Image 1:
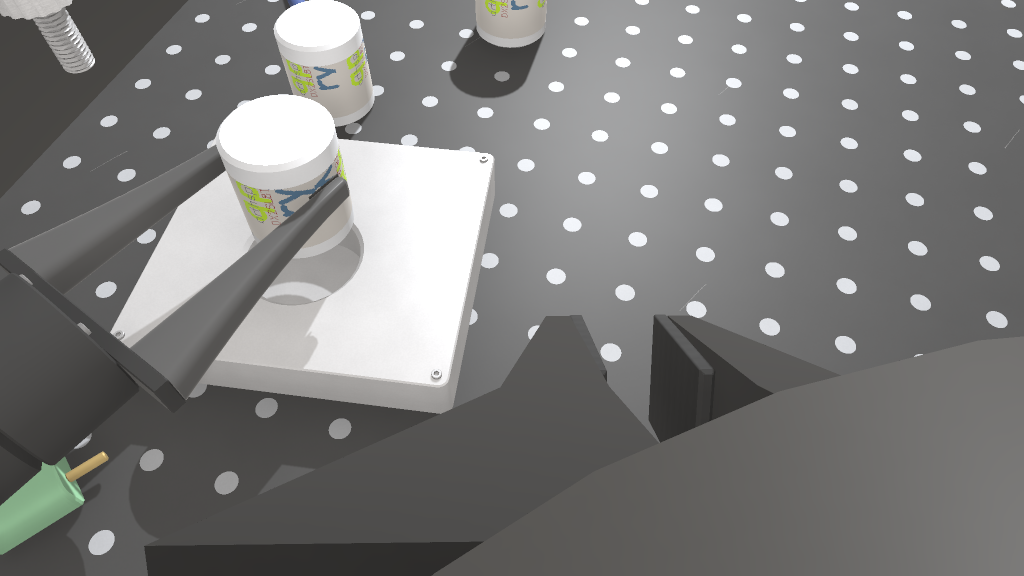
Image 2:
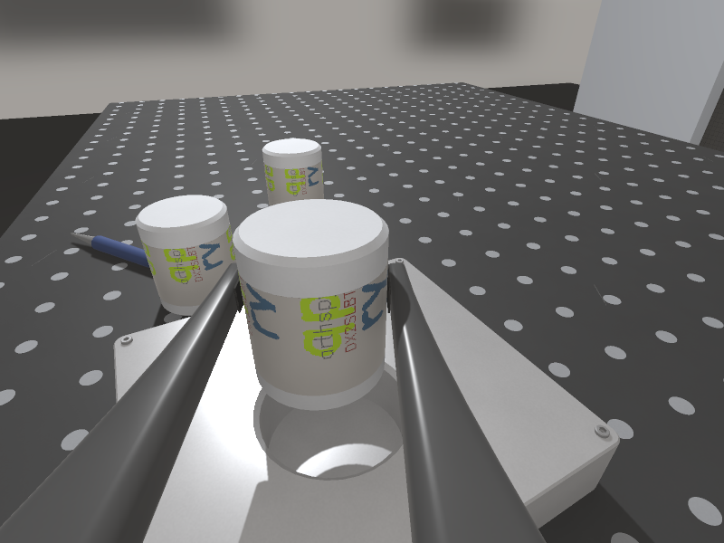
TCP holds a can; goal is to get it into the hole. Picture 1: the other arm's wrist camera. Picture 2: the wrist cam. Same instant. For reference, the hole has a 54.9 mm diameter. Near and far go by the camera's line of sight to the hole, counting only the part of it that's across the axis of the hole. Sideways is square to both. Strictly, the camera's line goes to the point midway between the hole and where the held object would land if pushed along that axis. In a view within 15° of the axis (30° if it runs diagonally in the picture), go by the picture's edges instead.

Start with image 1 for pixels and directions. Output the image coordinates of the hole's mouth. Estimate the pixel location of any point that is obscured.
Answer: x=302, y=254
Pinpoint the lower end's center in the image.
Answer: x=304, y=222
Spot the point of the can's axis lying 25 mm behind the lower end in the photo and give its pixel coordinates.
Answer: x=292, y=184
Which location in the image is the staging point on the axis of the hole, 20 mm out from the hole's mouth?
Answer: x=291, y=227
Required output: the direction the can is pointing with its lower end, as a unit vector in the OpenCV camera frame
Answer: [-0.03, 0.60, 0.80]
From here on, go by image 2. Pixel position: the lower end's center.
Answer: x=321, y=364
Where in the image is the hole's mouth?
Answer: x=334, y=404
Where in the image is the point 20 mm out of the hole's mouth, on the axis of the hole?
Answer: x=331, y=365
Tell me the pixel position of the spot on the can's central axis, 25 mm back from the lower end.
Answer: x=317, y=309
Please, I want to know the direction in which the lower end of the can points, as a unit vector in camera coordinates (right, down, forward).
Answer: [0.00, 0.86, 0.50]
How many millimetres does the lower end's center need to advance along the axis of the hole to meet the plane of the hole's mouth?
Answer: 10.7 mm
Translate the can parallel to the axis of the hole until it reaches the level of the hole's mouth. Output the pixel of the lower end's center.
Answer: x=322, y=383
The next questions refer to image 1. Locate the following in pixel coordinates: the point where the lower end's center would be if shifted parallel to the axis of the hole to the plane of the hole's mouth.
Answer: x=309, y=236
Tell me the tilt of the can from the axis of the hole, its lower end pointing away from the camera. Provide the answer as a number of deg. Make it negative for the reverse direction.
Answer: -1
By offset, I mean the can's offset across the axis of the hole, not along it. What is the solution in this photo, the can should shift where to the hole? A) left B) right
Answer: A
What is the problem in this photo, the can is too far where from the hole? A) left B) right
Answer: B
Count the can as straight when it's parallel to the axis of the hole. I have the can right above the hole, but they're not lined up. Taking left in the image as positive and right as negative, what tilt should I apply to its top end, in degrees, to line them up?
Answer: 2°
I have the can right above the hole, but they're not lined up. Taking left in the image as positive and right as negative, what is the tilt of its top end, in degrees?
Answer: -2°
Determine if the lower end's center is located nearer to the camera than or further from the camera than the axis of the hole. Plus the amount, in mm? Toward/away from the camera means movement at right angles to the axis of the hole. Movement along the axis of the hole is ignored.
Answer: further, 9.0 mm
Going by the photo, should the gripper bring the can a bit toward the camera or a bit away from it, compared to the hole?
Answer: A bit toward the camera, 9.0 mm.
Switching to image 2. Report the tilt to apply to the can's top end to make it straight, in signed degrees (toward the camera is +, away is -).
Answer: +2°
